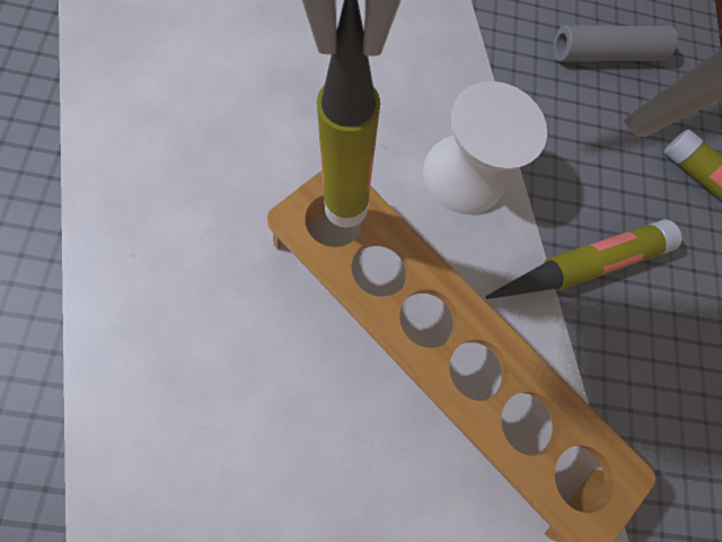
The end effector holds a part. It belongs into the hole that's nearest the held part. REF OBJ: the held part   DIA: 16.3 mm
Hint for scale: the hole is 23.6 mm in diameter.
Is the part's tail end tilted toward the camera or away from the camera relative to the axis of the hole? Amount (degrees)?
4° toward
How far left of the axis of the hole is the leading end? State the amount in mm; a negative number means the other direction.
-4
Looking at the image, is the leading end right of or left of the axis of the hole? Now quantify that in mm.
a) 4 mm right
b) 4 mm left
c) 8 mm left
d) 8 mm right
a
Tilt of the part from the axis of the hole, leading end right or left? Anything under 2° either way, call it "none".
right
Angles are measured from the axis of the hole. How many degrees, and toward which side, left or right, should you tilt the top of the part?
5 degrees, right
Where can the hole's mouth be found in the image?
(333, 220)
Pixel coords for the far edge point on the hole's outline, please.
(340, 194)
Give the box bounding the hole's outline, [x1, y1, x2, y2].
[305, 193, 362, 247]
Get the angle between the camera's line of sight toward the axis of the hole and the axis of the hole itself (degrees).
24
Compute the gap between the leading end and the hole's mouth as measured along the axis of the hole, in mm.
13
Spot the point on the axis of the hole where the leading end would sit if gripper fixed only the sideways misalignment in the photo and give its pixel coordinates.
(337, 206)
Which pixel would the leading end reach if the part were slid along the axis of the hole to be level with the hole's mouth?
(342, 222)
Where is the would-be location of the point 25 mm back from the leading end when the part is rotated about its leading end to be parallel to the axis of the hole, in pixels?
(354, 177)
